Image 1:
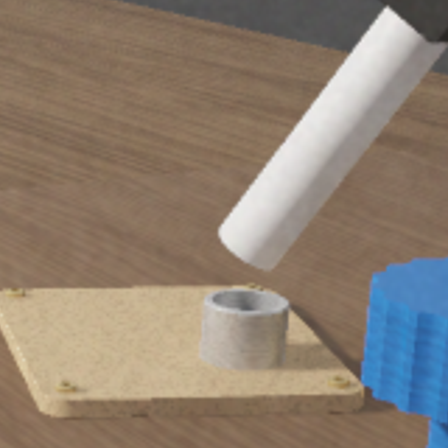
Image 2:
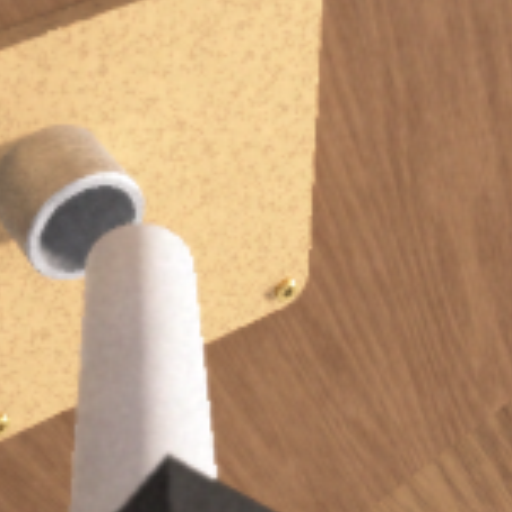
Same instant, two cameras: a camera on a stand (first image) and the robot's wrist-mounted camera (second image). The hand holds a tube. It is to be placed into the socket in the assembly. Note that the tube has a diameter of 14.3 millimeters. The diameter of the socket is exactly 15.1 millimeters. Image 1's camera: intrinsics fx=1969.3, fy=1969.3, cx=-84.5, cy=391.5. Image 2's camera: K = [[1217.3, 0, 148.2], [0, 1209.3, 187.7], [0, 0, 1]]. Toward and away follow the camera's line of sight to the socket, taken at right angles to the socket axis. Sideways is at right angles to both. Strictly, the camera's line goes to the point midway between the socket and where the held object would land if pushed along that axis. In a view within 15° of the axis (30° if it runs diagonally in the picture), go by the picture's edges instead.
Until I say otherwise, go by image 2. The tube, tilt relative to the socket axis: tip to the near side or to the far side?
Far side
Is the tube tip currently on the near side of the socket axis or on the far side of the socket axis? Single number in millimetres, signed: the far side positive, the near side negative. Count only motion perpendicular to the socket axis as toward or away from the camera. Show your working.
Image 2: tip at [139, 271], socket at [87, 229]
Image 1: tip at [247, 247], socket at [246, 300]
Let g be the gap along the axis, d the offset away from image 2's camera, and s the offset to the right in image 2
s ≈ 2.0 mm
In image 2 it looks 8.5 mm out along the axis: 0.75 g + 0.67 d - 0.01 s = 8.5
In image 1 it looks 11.4 mm out along the axis: 0.96 g + 0.22 d - 0.18 s = 11.4
Solving: g = 12.6 mm, d = -1.3 mm
Answer: -1.3
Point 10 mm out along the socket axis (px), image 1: [250, 256]
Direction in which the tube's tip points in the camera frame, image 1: [-0.48, 0.71, 0.52]
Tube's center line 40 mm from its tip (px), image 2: [143, 459]
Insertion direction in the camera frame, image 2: [-0.49, -0.57, 0.66]
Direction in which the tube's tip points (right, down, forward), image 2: [-0.02, -0.42, 0.91]
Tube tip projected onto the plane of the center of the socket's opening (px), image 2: [95, 216]
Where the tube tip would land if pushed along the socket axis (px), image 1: [242, 303]
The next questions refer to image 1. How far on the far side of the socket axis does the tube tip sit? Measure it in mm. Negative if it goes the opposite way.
-2.2
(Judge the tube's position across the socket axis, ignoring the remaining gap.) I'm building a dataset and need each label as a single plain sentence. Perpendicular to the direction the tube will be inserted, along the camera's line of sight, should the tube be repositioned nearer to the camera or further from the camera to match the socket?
It should be repositioned further from the camera.
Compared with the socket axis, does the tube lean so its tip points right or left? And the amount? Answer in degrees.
Left, 30 degrees
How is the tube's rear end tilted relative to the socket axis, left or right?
Right
